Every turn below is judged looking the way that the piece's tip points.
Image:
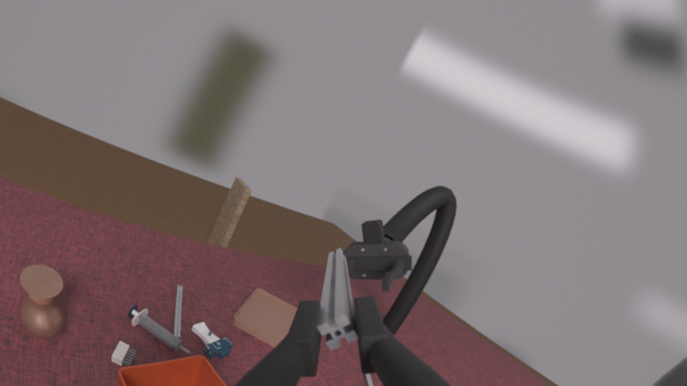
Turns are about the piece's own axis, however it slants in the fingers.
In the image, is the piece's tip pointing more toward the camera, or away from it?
Away
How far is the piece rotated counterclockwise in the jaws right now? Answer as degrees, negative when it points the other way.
+22
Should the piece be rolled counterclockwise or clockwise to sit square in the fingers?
Clockwise
